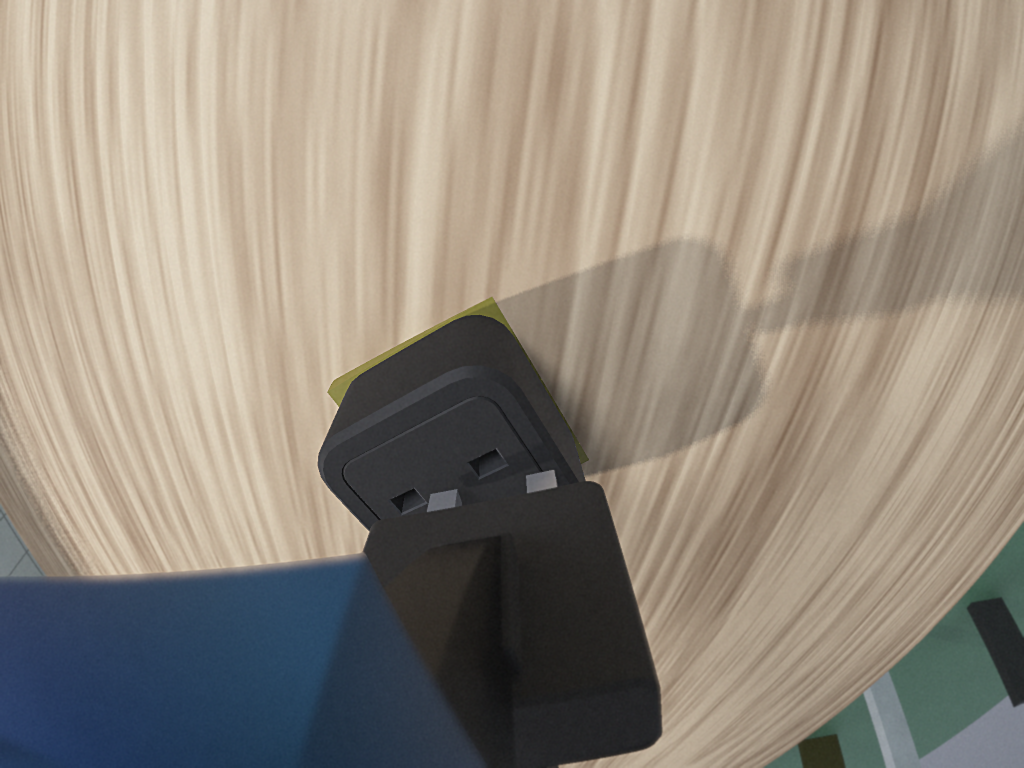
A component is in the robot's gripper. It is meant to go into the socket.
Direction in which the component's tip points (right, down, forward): [-0.01, -0.38, 0.92]
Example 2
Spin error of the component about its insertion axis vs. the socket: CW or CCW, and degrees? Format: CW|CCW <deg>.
CW 16
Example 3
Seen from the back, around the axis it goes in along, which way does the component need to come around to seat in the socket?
Counterclockwise
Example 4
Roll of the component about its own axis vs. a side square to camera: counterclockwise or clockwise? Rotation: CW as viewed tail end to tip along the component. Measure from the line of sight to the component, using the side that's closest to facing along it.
Counterclockwise
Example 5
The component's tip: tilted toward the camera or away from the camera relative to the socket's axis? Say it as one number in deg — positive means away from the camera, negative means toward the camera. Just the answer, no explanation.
6
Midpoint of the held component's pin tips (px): (493, 488)
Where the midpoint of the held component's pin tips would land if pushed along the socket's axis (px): (493, 480)
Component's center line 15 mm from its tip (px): (492, 529)
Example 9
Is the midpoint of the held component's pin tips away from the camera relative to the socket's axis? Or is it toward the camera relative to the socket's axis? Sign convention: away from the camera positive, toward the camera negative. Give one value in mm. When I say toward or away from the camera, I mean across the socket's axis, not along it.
-1
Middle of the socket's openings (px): (446, 483)
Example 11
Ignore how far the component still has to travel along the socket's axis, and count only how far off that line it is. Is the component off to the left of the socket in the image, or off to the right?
It's off to the right.
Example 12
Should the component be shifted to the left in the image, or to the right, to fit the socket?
It should be shifted to the left.
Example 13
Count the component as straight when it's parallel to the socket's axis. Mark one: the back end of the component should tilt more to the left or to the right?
right
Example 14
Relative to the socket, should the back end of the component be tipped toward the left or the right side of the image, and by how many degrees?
Toward the right side, 3 degrees
